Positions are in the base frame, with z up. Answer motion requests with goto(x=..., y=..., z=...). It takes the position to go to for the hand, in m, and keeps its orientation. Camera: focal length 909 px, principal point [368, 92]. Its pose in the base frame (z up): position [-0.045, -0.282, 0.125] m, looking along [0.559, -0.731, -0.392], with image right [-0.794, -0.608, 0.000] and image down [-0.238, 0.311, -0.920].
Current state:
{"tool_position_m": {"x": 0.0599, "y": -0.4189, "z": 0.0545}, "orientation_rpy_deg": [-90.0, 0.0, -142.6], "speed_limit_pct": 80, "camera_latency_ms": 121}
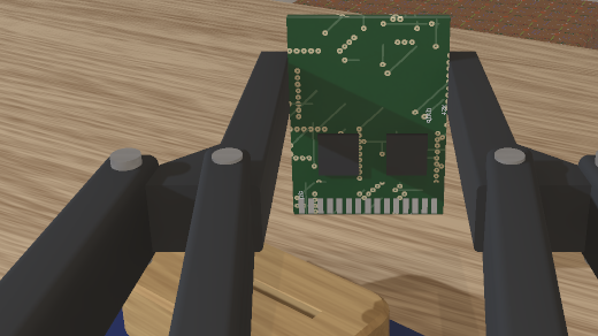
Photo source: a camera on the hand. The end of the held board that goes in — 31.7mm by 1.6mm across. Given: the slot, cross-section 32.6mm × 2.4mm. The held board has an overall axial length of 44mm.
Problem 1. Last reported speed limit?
80%

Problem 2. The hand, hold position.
goto(x=0.0599, y=-0.4189, z=0.0545)

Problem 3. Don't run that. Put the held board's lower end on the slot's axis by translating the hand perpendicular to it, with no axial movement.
goto(x=0.0623, y=-0.3856, z=0.0545)
